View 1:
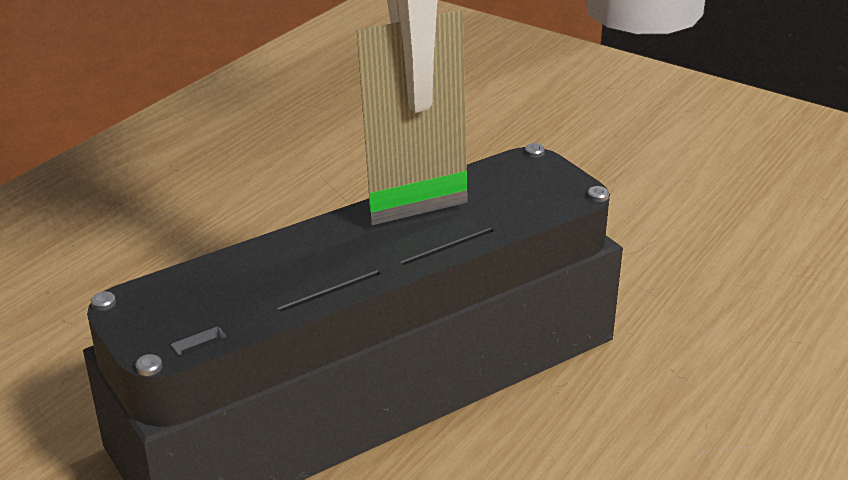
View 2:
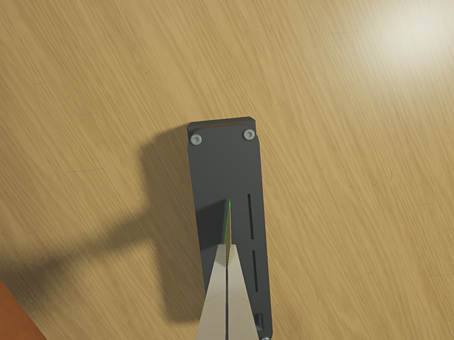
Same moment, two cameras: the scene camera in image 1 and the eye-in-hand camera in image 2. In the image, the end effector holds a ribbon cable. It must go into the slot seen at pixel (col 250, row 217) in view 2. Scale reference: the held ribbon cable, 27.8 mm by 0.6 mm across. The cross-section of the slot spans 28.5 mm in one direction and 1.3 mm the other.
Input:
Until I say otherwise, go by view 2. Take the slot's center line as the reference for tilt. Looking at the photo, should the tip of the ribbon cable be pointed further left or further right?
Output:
It should be pointed further left.
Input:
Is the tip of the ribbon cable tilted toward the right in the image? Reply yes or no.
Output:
yes
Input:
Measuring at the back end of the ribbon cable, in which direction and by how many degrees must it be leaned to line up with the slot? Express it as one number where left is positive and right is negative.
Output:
-2.1°
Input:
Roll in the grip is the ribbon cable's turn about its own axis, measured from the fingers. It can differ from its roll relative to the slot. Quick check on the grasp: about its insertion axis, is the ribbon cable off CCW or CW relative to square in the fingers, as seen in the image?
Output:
CW
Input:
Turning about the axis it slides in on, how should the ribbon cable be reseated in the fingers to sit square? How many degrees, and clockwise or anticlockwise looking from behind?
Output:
6.6 degrees anticlockwise
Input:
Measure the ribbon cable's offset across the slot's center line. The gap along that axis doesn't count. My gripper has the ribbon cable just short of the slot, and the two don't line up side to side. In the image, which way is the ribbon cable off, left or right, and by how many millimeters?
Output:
Left, 14 mm
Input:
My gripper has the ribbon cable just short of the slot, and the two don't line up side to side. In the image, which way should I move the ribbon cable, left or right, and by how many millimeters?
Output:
Right, 14 mm
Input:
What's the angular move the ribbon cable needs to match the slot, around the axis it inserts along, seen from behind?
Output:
12.0 degrees counterclockwise
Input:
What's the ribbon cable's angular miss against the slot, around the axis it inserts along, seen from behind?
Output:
12.0 degrees clockwise
